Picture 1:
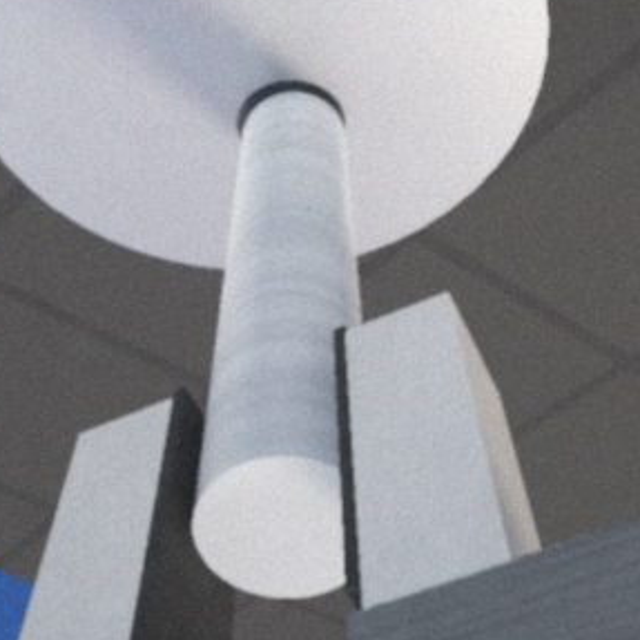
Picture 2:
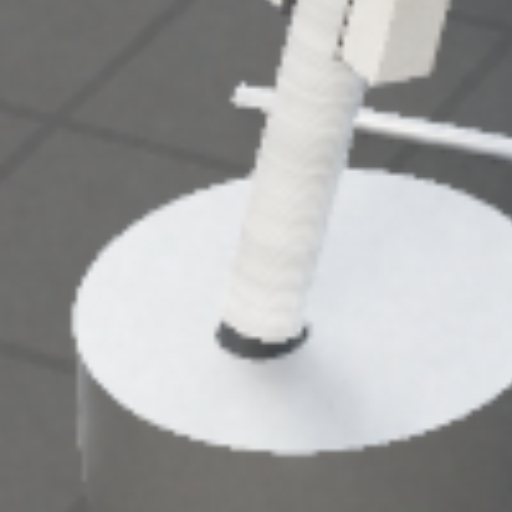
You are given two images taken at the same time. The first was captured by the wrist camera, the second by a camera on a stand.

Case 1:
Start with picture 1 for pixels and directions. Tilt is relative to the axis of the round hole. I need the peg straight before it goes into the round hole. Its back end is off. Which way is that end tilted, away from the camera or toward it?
Toward the camera.
